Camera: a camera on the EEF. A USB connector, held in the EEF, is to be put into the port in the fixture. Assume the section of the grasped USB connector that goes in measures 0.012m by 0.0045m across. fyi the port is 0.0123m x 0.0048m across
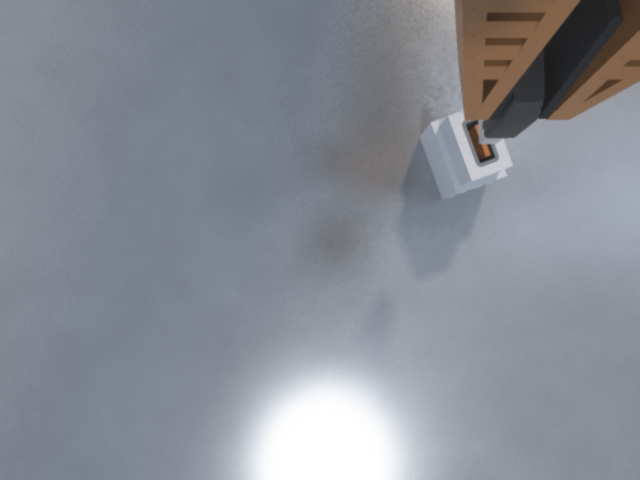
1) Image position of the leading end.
(488, 119)

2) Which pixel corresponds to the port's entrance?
(480, 140)

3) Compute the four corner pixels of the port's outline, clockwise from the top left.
(465, 123), (481, 118), (495, 157), (479, 163)

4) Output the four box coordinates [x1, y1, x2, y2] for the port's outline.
[465, 118, 495, 163]

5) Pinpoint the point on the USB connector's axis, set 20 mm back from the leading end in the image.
(509, 94)

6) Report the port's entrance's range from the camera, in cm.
15.8 cm

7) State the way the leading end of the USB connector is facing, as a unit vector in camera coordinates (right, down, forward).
[0.12, 0.02, 0.99]

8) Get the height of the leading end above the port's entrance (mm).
24.0

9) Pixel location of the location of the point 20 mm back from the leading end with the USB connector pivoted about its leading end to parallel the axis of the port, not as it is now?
(517, 95)

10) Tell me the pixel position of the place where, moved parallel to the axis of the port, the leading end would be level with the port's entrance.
(463, 139)

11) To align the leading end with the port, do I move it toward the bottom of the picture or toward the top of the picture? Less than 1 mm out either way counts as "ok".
ok

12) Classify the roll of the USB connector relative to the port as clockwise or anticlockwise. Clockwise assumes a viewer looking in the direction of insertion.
clockwise

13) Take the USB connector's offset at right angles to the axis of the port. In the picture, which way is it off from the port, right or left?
left

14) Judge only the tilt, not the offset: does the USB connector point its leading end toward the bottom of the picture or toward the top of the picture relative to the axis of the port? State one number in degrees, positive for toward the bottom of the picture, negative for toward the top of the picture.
1

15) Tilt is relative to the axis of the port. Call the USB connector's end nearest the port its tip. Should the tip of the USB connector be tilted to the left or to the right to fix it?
The tip should be tilted to the left.
